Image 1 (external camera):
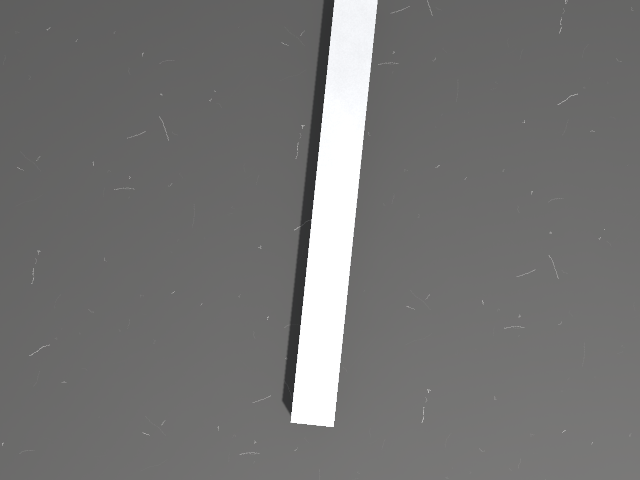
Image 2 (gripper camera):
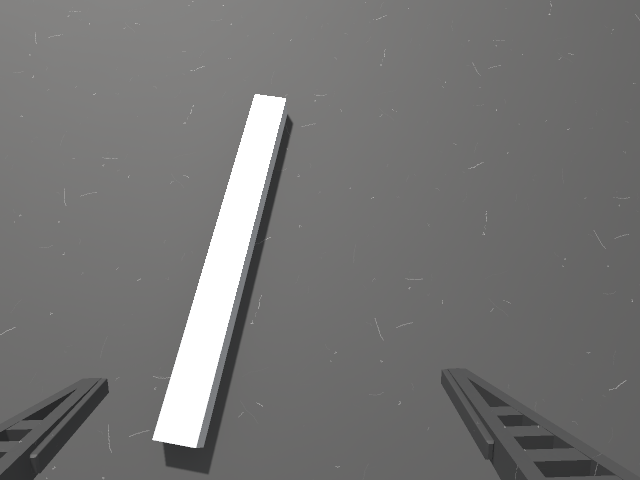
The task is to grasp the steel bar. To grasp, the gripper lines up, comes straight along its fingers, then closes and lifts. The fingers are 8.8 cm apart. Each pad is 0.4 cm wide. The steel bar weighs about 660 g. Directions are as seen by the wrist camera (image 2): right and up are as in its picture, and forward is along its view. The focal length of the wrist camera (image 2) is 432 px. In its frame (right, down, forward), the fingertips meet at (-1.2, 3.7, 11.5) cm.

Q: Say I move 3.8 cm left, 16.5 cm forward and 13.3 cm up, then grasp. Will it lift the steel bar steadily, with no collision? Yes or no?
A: No

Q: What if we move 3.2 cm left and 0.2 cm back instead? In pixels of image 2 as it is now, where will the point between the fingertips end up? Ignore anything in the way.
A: (154, 383)

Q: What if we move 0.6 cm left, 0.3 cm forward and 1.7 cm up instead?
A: (255, 313)

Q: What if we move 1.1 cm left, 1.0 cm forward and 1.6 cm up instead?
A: (242, 312)

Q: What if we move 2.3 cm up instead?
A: (276, 293)

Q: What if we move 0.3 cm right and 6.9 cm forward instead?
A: (300, 327)

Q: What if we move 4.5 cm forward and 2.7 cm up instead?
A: (288, 267)

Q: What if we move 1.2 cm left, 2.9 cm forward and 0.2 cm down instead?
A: (248, 357)

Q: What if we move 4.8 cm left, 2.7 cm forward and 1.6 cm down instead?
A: (139, 403)
